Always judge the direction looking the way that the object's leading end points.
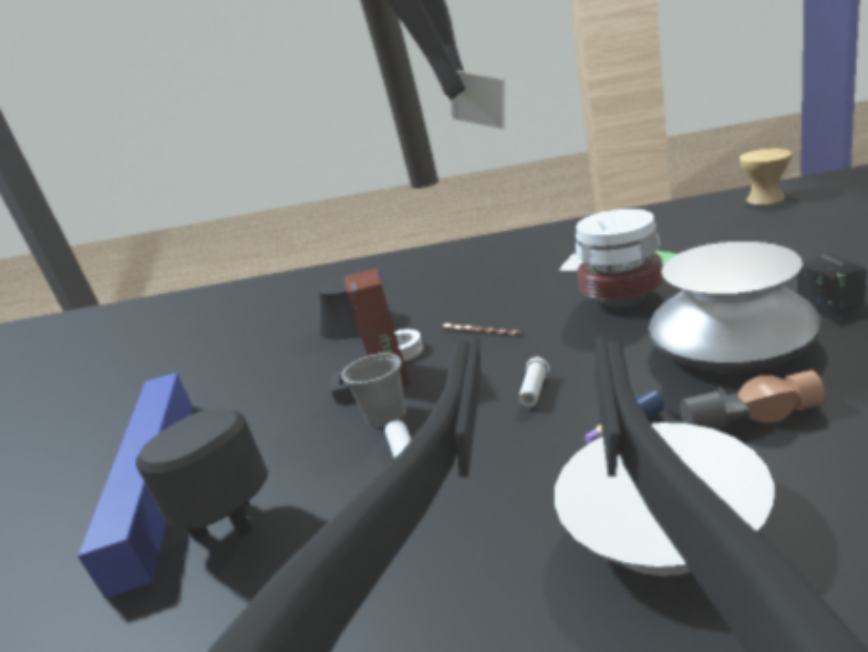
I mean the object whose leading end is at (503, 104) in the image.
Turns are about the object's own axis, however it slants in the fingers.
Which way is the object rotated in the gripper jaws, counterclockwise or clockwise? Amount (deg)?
32° clockwise

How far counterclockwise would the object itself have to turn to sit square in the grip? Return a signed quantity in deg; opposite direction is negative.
32
